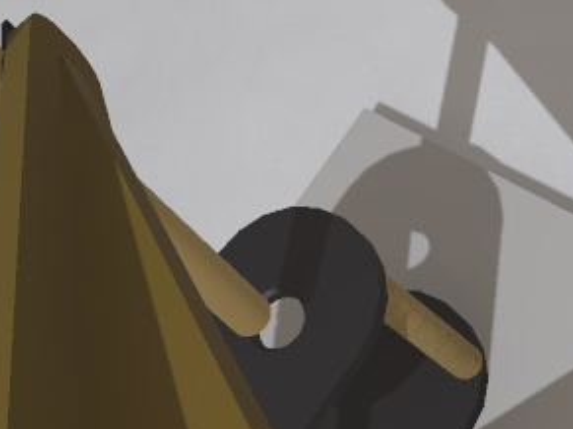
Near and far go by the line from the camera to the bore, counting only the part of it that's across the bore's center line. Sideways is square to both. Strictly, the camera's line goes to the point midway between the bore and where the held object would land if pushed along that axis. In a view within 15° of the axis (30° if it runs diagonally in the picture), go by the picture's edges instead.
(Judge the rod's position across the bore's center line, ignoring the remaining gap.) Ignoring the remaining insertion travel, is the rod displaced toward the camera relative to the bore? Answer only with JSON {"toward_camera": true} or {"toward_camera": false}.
{"toward_camera": true}
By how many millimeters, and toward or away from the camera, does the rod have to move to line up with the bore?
4 mm away from the camera.
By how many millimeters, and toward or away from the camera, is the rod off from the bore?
4 mm toward the camera.
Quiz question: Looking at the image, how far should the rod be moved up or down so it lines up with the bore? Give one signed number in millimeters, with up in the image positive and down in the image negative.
+1 mm
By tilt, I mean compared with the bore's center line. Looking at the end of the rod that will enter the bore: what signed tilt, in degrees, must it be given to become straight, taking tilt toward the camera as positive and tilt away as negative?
2.1°
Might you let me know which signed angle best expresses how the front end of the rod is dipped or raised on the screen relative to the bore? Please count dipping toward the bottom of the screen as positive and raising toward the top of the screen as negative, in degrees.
+5.1°
